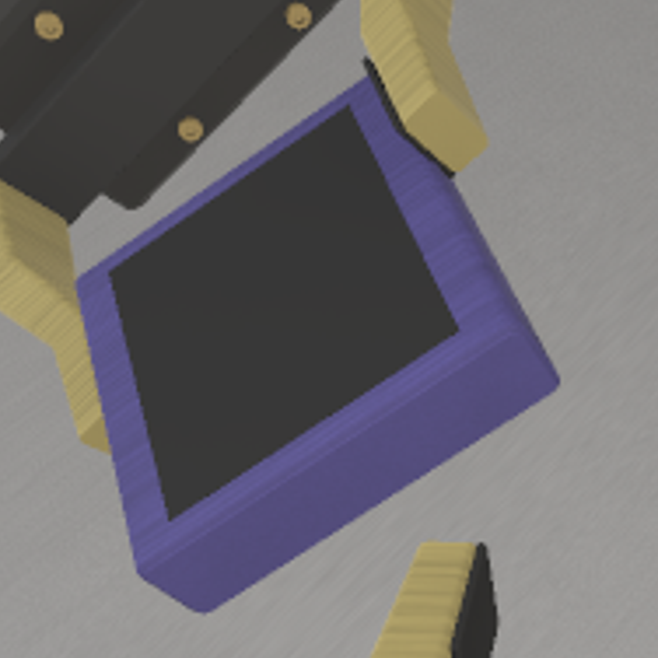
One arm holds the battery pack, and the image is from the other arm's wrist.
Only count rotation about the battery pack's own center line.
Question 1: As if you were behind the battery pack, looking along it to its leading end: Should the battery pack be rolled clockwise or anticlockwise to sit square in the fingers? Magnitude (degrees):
12 degrees clockwise
